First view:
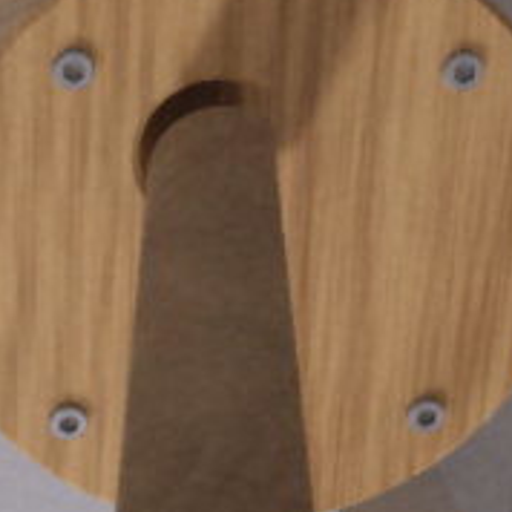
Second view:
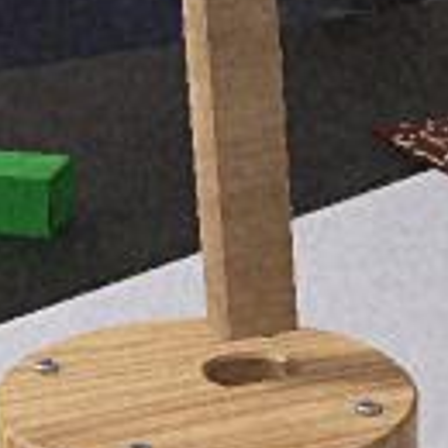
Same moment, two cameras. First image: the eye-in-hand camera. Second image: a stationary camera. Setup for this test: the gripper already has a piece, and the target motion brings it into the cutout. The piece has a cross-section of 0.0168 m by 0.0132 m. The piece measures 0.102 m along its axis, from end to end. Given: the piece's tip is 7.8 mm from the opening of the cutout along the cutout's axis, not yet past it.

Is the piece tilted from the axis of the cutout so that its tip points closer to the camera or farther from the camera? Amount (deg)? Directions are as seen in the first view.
2° farther
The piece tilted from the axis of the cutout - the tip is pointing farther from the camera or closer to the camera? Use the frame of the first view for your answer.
farther
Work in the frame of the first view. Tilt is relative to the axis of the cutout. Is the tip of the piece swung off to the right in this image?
Yes.
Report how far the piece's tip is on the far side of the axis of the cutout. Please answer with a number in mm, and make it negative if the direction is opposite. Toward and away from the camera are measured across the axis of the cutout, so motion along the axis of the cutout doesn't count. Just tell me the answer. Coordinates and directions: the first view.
-0.2
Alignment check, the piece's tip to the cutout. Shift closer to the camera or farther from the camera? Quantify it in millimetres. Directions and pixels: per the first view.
0.2 mm farther
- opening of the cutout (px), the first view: (215, 154)
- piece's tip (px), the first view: (224, 178)
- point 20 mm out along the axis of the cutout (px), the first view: (239, 225)
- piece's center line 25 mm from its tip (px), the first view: (226, 279)
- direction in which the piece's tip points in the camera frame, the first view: [0.03, -0.36, 0.93]
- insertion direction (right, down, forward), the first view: [-0.09, -0.36, 0.93]
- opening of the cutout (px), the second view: (252, 369)
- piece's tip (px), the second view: (253, 330)
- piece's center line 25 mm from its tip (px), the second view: (243, 198)
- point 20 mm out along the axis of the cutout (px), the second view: (251, 269)
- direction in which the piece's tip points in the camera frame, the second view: [0.03, 0.94, 0.33]
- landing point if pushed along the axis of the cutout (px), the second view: (253, 369)
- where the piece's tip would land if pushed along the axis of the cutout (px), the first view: (215, 152)
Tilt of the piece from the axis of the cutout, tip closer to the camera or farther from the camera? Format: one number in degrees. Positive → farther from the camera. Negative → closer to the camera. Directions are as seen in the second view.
-6
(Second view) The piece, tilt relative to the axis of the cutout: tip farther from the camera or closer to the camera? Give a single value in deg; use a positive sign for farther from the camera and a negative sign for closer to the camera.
-6
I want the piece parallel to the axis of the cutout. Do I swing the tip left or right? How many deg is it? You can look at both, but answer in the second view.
3° left
